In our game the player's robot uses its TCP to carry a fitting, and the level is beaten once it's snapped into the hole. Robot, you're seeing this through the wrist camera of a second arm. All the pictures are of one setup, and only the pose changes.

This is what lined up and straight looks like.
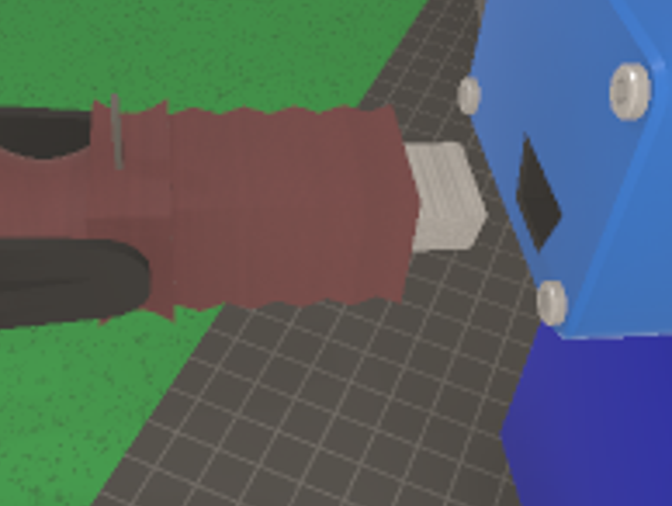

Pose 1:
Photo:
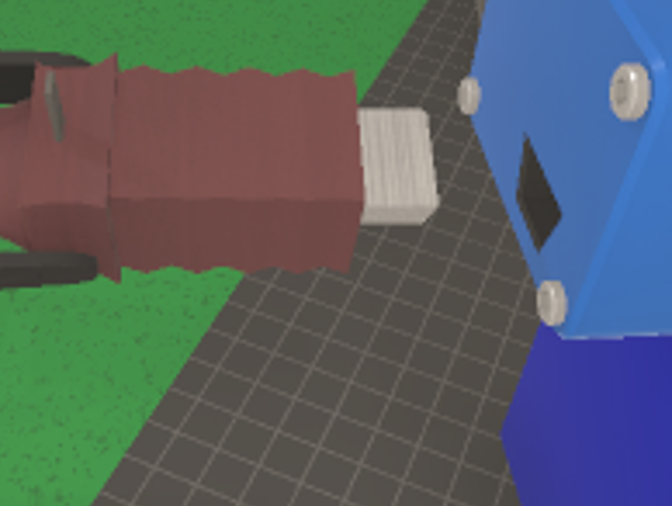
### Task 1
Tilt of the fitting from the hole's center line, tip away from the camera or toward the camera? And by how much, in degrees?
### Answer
Toward, 3°

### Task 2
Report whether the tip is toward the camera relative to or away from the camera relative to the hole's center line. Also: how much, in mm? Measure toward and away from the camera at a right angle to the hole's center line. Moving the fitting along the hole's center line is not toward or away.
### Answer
Toward, 4 mm

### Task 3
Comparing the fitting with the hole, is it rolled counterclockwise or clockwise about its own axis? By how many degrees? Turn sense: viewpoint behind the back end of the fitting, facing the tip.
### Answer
Clockwise, 15°

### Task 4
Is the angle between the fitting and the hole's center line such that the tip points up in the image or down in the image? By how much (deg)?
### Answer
Down, 2°

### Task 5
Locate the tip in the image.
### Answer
[426, 174]

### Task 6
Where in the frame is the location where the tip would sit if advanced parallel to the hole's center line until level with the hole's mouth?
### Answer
[543, 171]

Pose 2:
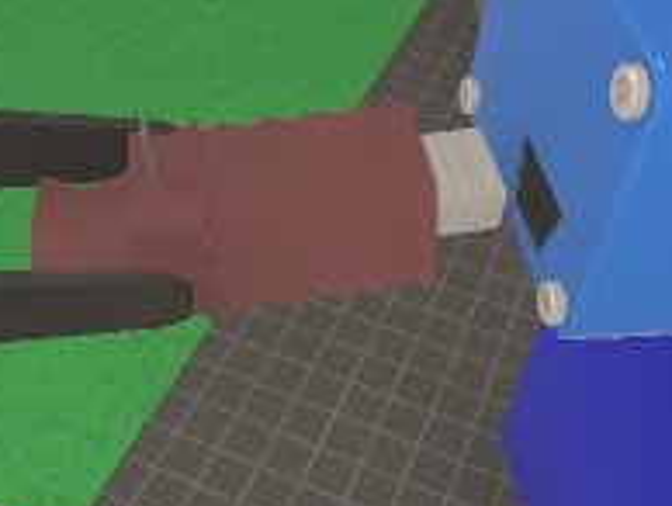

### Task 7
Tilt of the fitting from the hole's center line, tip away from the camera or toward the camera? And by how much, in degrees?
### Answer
Toward, 5°

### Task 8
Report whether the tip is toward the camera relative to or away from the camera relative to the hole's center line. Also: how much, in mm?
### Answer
Away, 5 mm

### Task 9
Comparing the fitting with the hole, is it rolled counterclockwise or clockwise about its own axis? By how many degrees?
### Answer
Counterclockwise, 1°

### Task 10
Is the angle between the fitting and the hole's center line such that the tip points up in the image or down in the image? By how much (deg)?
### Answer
Up, 6°

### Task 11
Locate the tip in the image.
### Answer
[492, 182]

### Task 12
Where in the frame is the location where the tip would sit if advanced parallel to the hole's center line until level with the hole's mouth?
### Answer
[522, 181]

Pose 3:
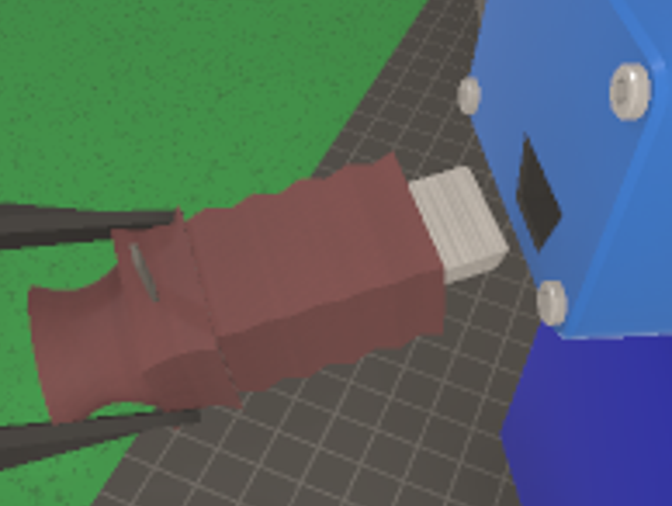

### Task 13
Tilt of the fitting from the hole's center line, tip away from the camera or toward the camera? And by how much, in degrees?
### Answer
Toward, 3°

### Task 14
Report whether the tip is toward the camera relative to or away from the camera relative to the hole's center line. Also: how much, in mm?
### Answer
Away, 3 mm

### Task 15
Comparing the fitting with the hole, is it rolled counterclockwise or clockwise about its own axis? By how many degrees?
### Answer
Clockwise, 11°

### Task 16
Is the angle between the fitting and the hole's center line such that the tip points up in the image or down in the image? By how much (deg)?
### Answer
Up, 15°

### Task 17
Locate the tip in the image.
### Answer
[486, 222]

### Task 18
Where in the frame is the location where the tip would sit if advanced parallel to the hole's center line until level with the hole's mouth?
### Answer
[527, 221]

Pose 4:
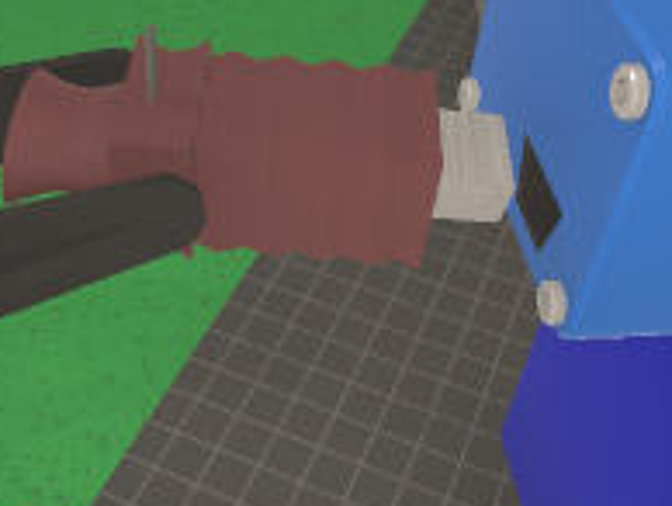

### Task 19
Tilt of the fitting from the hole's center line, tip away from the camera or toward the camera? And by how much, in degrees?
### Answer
Toward, 7°

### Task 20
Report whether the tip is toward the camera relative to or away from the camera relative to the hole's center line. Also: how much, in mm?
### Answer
Toward, 4 mm

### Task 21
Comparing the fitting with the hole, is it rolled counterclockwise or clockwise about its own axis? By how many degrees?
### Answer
Clockwise, 1°

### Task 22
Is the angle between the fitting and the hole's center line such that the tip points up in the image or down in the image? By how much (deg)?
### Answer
Down, 6°

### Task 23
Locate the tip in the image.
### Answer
[502, 174]

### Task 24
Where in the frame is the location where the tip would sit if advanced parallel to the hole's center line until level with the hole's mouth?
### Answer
[542, 173]

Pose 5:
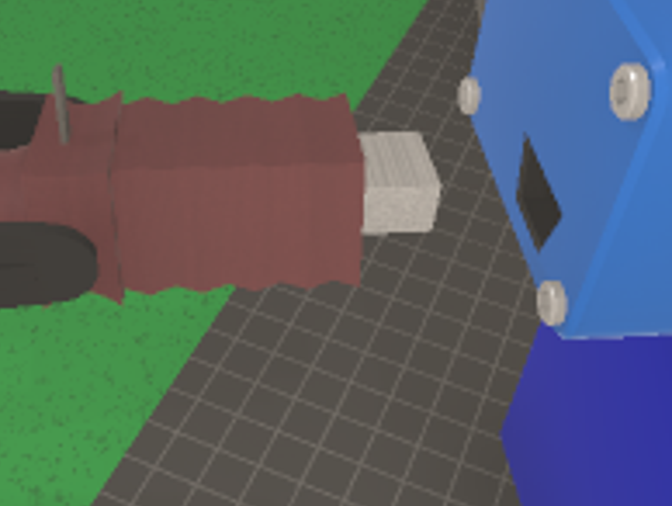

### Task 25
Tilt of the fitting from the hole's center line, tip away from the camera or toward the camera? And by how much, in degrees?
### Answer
Toward, 3°

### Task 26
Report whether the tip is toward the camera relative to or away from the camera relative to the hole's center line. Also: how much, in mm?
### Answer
Toward, 3 mm

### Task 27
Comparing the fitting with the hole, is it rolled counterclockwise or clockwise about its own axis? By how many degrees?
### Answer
Counterclockwise, 12°

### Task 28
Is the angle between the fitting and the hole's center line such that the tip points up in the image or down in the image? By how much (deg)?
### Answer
0°

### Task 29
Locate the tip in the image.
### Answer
[427, 184]

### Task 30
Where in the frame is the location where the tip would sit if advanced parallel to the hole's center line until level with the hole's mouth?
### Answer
[541, 181]

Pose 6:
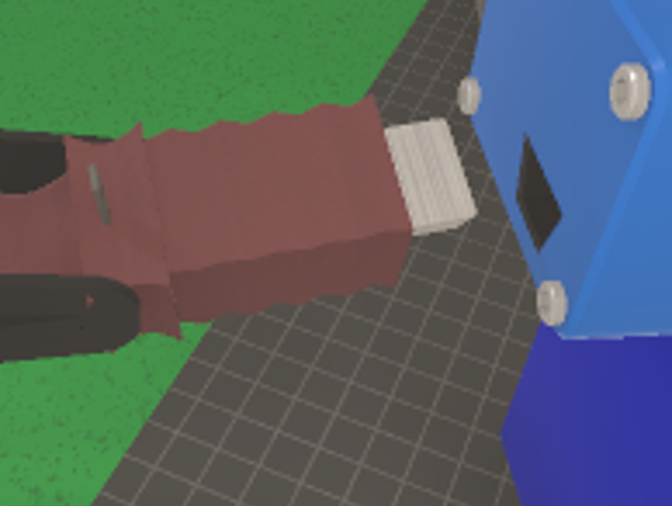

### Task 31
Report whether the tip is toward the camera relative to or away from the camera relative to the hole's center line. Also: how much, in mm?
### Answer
0 mm

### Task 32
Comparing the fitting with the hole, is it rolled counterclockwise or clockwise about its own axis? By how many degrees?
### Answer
Clockwise, 20°

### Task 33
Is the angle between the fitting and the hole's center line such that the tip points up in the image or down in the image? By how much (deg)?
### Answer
Up, 9°

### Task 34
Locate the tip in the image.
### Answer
[456, 180]

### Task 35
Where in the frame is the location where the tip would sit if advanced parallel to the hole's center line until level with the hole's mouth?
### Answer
[534, 178]

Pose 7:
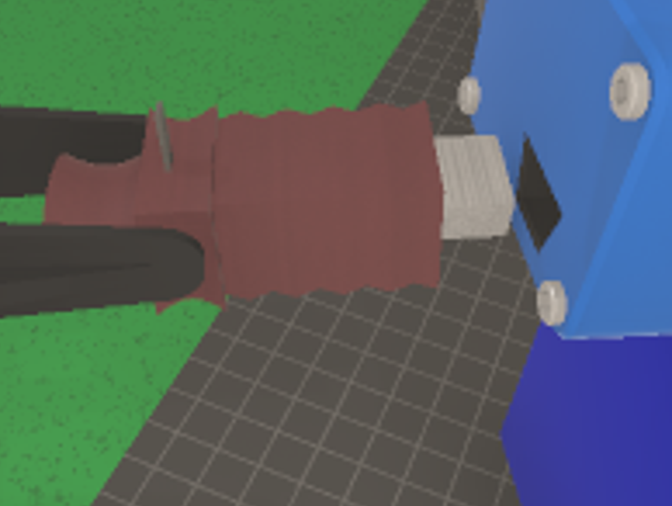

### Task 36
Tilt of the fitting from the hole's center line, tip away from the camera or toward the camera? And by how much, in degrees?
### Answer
Toward, 8°

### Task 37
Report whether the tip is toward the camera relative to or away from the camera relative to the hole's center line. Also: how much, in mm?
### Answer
Away, 5 mm

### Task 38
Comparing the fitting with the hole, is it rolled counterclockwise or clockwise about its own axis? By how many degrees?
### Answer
Counterclockwise, 1°

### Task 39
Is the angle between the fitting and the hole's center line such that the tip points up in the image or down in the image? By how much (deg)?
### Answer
Up, 2°

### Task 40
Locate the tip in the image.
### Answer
[503, 189]

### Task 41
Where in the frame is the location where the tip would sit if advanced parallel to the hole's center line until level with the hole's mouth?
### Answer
[523, 189]
